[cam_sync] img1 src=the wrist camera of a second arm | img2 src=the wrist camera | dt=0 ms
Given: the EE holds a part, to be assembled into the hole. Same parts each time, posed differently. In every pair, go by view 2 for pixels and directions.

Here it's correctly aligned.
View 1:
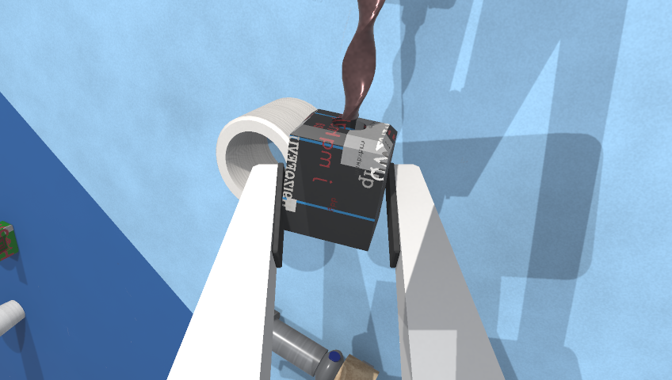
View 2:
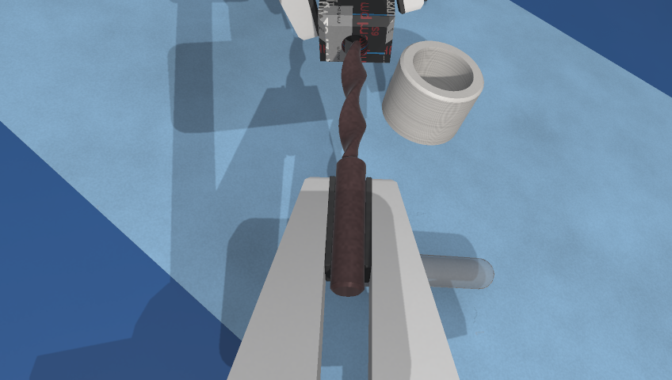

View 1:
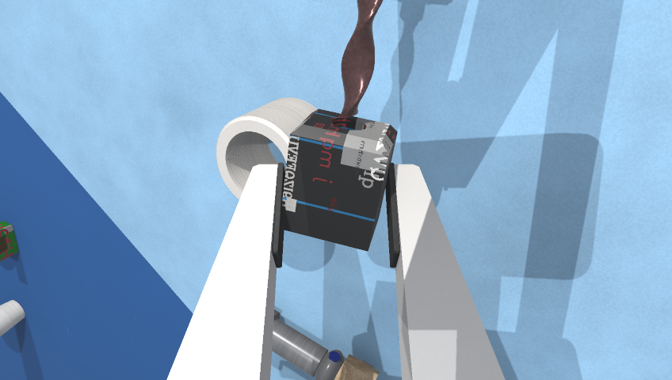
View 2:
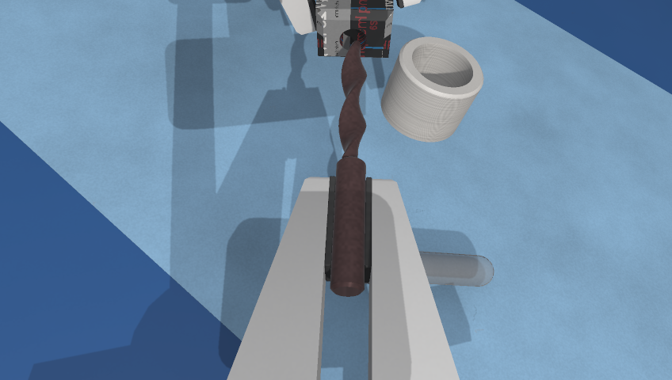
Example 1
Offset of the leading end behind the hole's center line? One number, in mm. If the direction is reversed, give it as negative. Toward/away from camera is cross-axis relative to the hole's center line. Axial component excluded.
2

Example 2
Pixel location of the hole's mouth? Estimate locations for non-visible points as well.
[353, 40]

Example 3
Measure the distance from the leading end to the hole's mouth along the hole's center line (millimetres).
2 mm

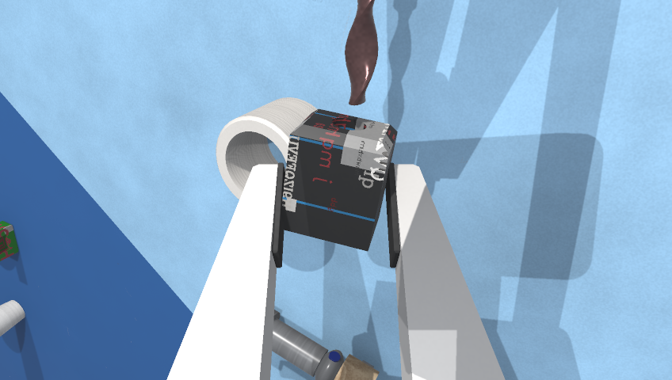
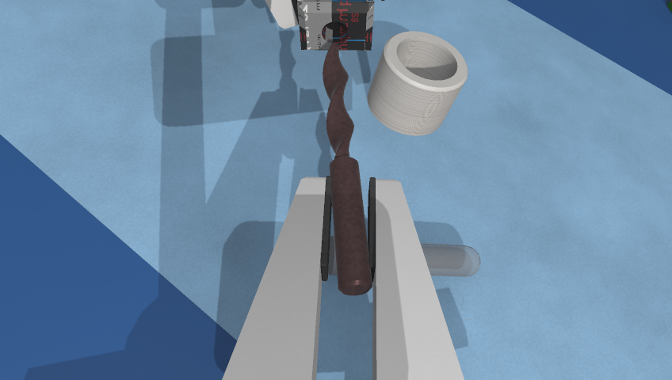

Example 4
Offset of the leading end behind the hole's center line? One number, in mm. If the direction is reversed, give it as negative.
3

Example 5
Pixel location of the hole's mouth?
[335, 33]

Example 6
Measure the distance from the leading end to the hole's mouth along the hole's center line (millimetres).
5 mm

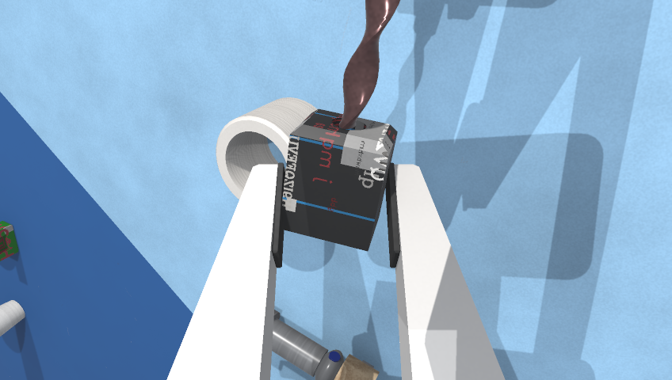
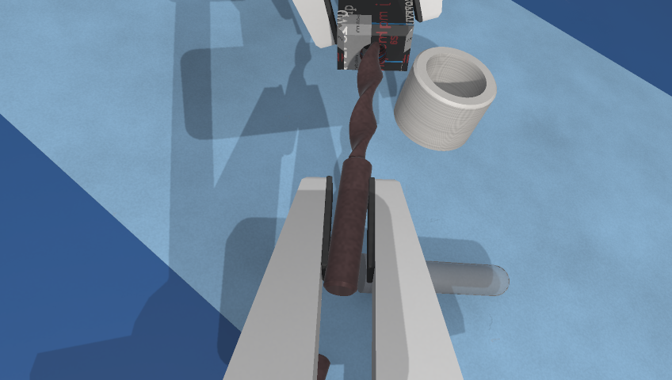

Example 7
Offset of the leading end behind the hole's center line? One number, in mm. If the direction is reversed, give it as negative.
-2

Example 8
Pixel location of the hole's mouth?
[373, 54]

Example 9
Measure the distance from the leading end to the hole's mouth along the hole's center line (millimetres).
0 mm

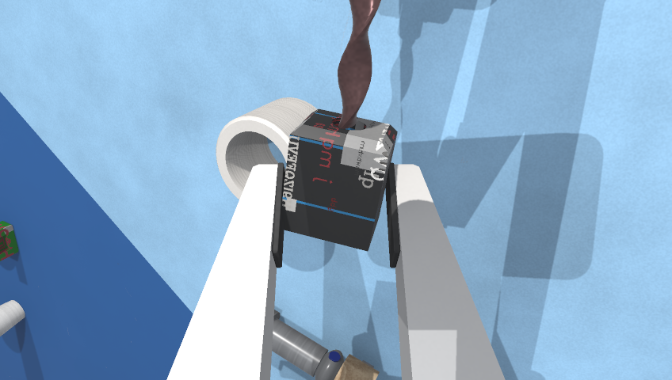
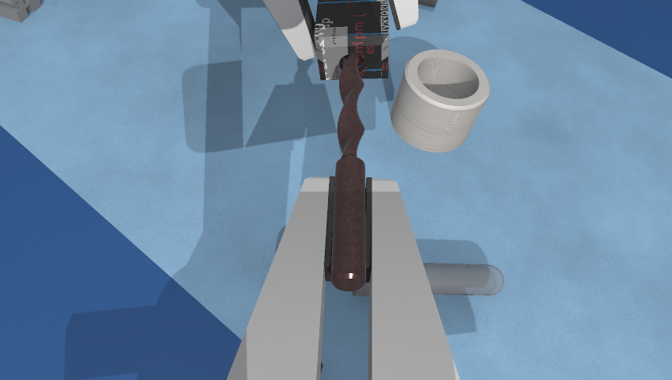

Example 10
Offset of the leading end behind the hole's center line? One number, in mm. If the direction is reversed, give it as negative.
-1

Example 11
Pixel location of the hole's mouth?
[352, 64]

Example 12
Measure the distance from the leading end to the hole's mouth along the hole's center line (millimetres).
1 mm
